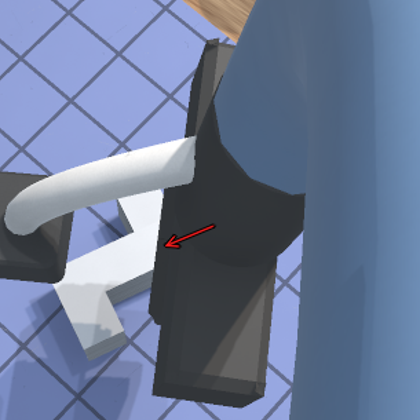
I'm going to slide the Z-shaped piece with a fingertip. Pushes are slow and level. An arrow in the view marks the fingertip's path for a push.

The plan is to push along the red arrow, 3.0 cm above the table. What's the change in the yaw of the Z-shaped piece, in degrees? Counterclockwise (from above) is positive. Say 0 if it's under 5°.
0
